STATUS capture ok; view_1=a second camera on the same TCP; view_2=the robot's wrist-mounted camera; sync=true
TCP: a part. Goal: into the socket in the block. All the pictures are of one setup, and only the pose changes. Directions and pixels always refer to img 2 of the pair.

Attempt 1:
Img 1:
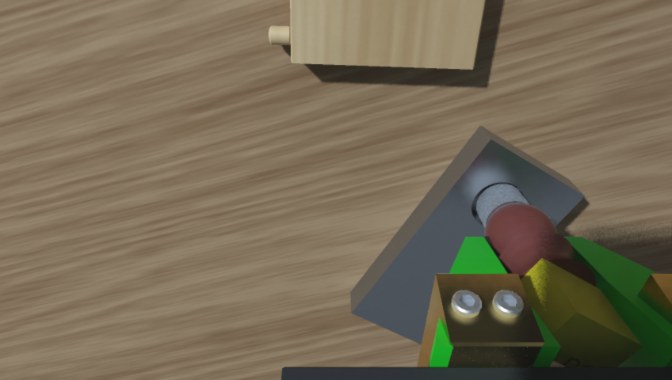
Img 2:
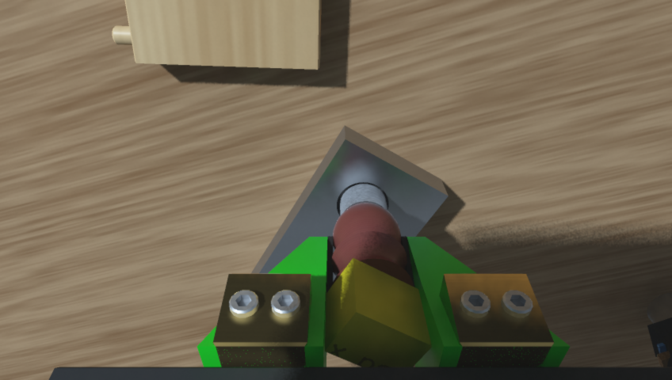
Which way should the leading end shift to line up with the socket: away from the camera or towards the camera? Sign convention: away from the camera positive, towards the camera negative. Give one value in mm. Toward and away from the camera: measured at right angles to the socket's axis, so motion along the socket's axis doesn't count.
+0.9
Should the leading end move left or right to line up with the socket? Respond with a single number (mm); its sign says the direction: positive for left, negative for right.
+0.2
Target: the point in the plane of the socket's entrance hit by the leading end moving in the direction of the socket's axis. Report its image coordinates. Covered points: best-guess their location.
[362, 202]
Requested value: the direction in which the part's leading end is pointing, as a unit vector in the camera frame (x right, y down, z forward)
[0.00, -0.48, 0.88]

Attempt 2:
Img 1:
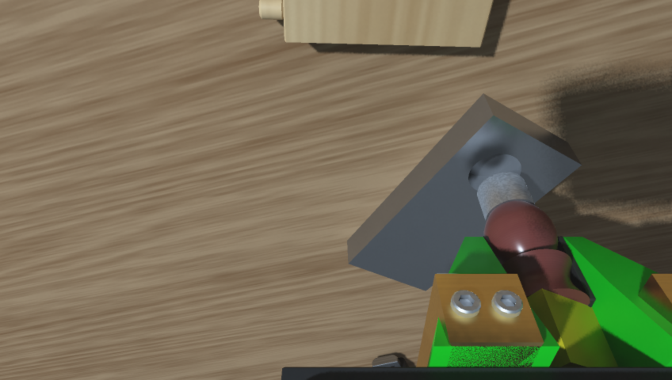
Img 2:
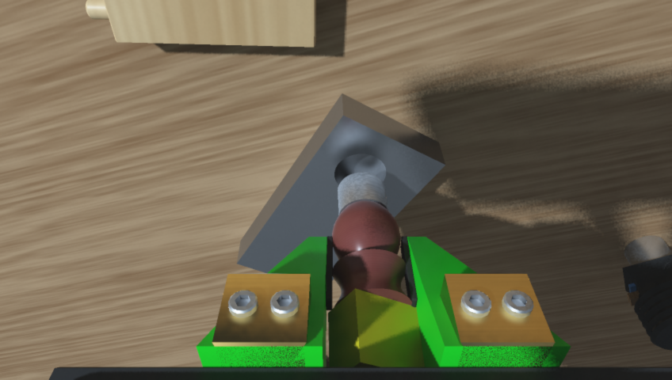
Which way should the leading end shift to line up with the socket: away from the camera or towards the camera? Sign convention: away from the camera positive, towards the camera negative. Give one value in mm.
+0.3
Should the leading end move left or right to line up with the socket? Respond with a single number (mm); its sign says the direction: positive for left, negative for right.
-0.1
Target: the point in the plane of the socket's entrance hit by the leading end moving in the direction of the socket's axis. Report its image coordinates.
[359, 173]
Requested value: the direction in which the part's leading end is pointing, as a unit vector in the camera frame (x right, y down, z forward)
[-0.03, -0.72, 0.70]

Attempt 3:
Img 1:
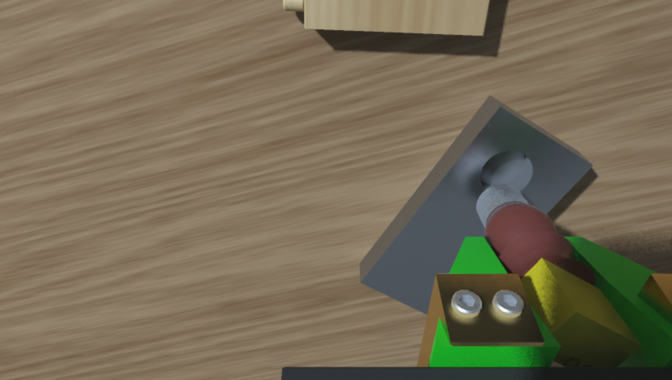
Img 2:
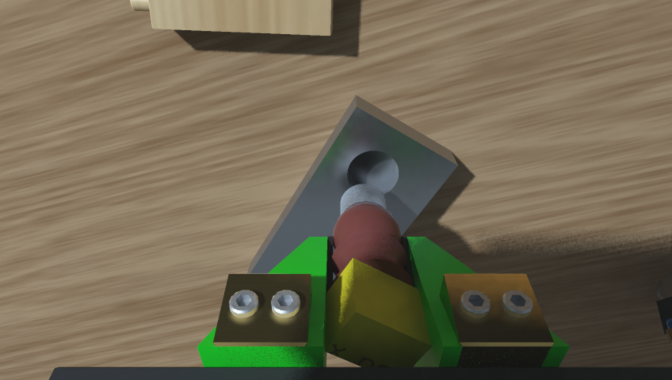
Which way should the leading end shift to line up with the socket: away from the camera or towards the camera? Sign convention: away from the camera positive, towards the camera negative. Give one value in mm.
-6.5
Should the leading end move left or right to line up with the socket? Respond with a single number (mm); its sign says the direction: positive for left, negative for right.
-3.8
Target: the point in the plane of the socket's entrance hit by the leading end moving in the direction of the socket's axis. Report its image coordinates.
[362, 192]
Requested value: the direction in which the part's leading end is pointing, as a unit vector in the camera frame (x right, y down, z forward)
[0.00, -0.48, 0.88]

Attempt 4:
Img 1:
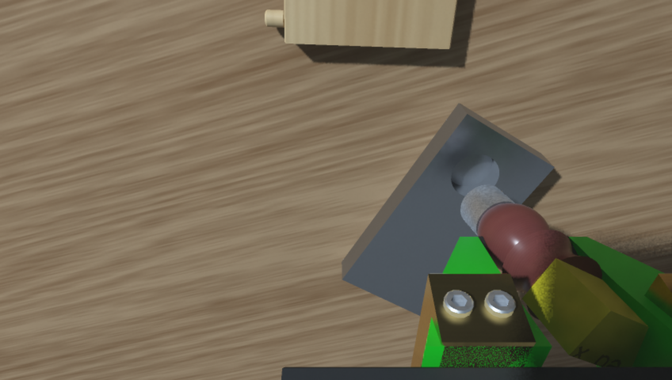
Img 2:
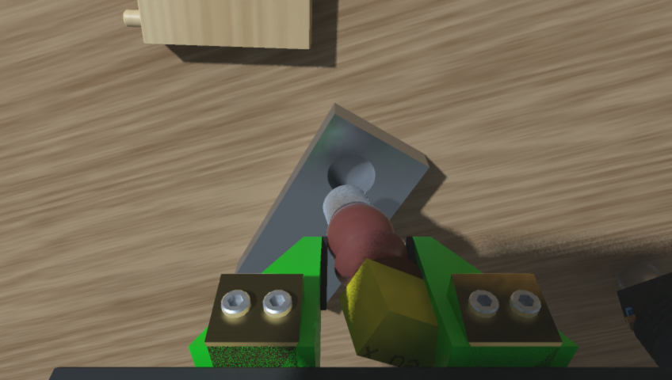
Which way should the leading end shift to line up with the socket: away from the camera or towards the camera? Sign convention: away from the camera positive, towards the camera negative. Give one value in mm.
-1.2
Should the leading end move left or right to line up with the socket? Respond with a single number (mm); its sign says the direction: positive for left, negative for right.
-2.5
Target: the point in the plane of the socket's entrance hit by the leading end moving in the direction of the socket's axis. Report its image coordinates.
[344, 179]
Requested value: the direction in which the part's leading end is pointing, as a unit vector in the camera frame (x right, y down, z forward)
[-0.20, -0.46, 0.87]

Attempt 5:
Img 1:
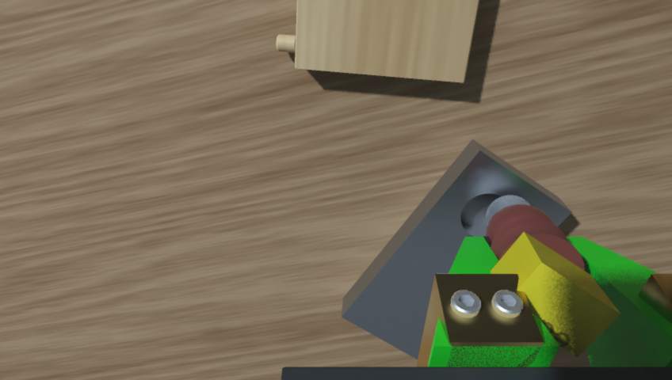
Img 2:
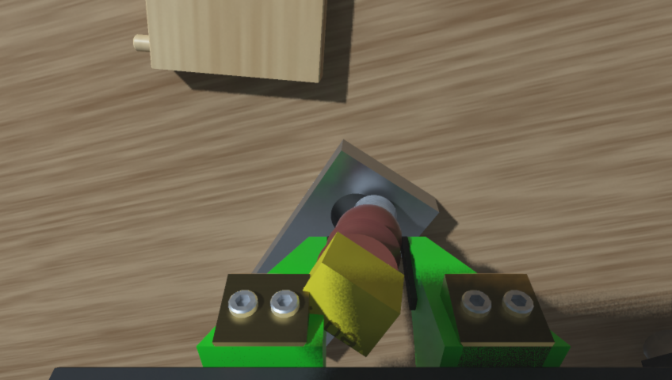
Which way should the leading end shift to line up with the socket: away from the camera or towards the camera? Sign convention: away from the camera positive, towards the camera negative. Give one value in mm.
+1.9
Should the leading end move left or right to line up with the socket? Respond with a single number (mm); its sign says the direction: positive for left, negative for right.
+6.1
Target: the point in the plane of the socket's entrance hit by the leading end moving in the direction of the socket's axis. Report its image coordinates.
[374, 211]
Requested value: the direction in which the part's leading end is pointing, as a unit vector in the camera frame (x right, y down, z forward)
[0.18, -0.26, 0.95]
